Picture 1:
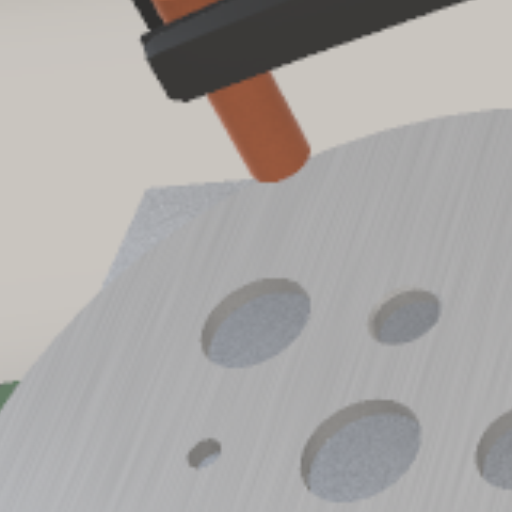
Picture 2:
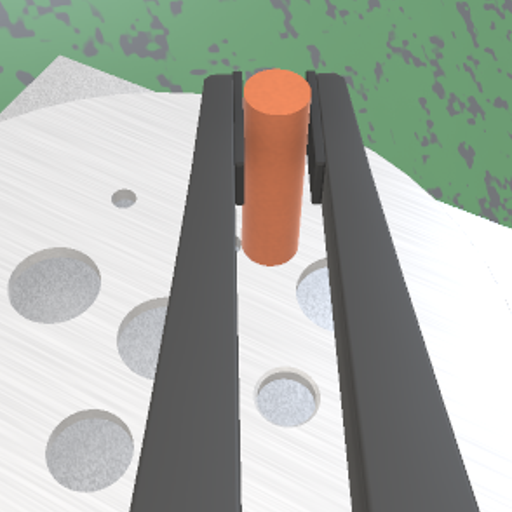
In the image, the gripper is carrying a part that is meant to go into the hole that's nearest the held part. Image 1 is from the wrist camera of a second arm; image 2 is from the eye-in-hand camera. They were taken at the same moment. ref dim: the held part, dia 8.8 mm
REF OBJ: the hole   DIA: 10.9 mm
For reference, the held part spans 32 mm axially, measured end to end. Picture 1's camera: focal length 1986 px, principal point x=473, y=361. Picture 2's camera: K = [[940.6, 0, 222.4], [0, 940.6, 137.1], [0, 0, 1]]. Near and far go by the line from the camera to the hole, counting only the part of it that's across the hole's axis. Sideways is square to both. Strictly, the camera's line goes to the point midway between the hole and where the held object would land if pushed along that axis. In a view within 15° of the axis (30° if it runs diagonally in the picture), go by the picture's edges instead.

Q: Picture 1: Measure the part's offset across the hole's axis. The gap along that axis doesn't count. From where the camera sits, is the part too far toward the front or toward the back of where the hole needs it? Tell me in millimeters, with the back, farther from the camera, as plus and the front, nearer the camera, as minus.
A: -4 mm
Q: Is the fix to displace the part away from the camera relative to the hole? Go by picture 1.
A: Yes
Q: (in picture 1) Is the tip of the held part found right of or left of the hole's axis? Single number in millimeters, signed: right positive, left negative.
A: -5
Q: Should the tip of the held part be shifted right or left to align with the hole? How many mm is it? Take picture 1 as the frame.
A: 5 mm right
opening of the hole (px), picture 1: x=404, y=313
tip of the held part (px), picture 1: x=279, y=159
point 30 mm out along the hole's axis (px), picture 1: x=328, y=171
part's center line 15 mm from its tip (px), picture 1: x=234, y=77
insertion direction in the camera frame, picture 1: [0.33, 0.64, 0.69]
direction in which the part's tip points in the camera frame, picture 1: [0.32, 0.63, 0.71]
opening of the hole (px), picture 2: x=286, y=396
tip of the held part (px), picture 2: x=269, y=243
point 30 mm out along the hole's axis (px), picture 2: x=298, y=300
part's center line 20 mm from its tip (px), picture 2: x=274, y=154
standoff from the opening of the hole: 39 mm
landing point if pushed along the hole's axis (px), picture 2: x=259, y=374
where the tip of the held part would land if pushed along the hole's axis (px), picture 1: x=384, y=347
